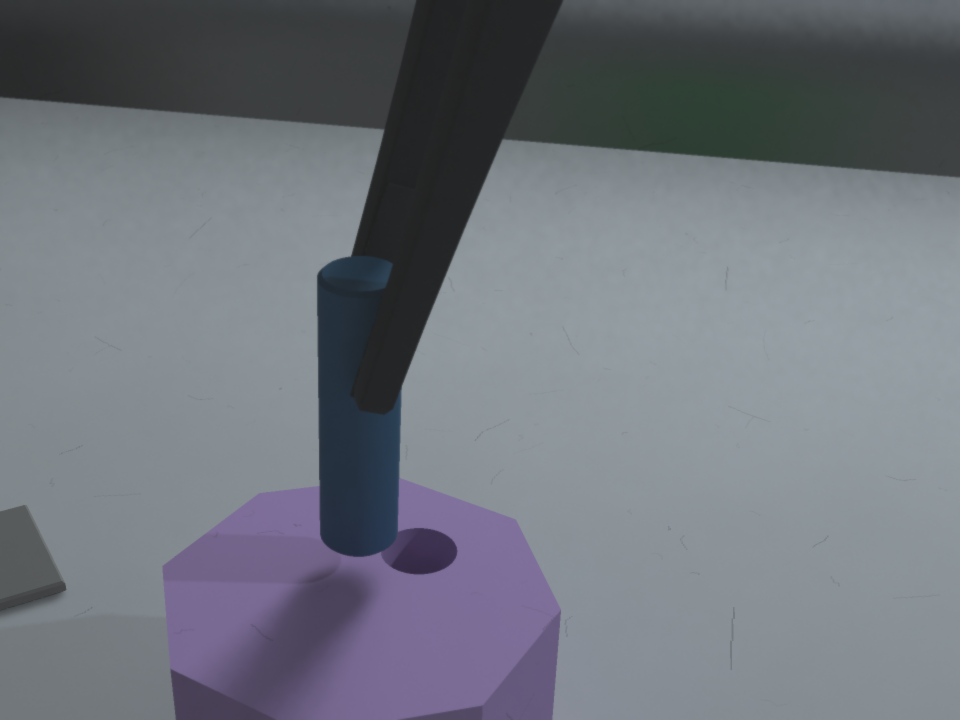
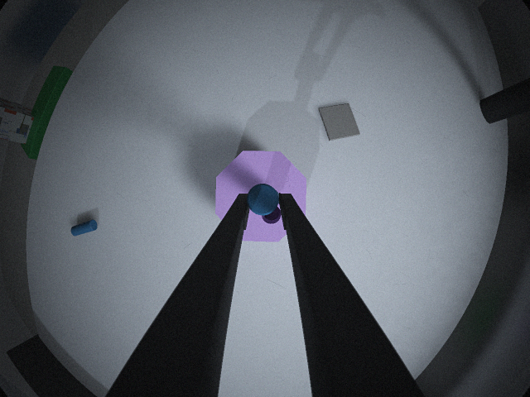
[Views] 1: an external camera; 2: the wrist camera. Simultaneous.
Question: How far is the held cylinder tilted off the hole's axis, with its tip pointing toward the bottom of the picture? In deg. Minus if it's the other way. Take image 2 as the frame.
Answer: 0
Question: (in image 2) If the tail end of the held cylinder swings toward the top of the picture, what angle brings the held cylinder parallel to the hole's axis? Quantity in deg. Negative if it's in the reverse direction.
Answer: 0
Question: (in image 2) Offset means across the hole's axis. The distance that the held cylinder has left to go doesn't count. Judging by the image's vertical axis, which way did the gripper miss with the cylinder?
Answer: Up
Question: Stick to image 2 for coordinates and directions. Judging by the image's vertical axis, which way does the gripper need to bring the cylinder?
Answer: Down
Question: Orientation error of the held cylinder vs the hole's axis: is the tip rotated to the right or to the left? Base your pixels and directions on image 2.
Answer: Right
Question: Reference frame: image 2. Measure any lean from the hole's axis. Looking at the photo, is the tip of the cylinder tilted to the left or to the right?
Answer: To the right.
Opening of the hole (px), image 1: (419, 550)
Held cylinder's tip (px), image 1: (358, 534)
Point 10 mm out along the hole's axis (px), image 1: (419, 507)
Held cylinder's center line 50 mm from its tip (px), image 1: (360, 295)
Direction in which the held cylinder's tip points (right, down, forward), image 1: [-0.05, 0.86, 0.51]
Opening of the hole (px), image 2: (271, 214)
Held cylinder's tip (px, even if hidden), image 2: (270, 198)
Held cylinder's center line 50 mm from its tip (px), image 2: (263, 199)
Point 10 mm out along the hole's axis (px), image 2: (271, 215)
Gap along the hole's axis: 6.2 mm
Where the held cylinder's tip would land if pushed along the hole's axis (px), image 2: (270, 198)
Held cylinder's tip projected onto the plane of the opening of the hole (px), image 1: (359, 562)
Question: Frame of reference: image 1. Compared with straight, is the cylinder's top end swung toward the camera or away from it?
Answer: The top end is swung toward the camera.
